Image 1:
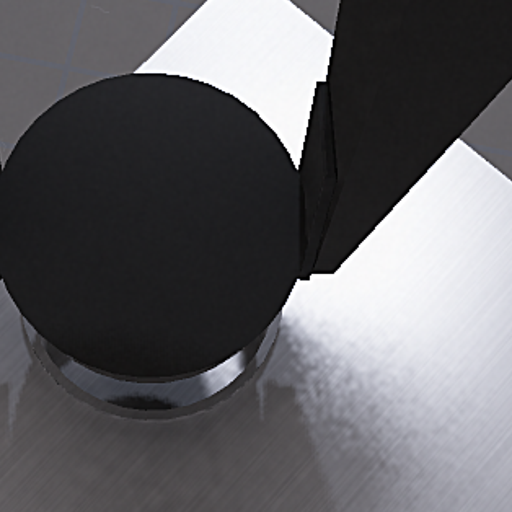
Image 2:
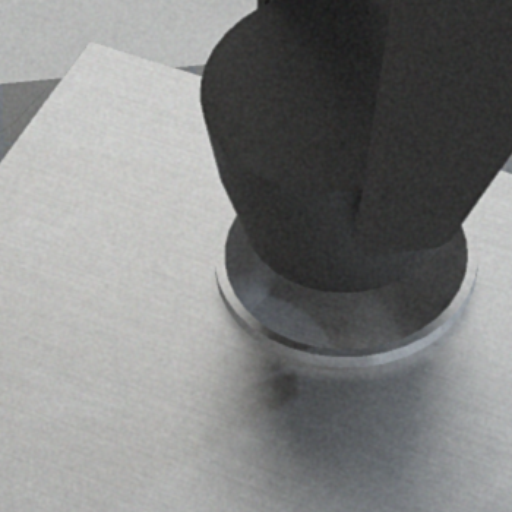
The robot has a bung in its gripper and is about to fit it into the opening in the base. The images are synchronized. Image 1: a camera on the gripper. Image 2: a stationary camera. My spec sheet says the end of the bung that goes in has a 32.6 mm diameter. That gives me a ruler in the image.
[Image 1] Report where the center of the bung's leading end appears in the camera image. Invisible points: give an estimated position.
[150, 270]

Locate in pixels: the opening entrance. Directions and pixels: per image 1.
[151, 288]

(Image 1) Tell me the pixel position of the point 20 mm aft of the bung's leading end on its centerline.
[150, 230]

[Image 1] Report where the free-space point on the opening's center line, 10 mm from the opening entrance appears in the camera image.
[151, 269]

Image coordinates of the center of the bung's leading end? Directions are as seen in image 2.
[347, 210]

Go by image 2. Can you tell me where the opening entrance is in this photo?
[346, 252]

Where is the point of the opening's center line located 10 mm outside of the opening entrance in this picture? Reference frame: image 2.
[345, 203]

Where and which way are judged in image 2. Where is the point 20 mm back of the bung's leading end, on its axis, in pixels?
[340, 106]

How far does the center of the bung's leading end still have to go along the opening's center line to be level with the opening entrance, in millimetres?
8 mm

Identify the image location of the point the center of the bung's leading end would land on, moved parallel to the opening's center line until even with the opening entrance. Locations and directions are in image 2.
[347, 250]

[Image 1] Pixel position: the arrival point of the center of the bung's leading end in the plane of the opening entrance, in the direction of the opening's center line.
[150, 287]

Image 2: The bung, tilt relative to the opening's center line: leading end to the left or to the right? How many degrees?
right, 2 degrees

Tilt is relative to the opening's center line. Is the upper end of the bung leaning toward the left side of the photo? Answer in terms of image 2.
Yes

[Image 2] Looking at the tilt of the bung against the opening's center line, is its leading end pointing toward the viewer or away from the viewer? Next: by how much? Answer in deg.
away, 1 degree

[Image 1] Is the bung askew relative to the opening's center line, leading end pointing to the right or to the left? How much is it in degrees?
left, 1 degree
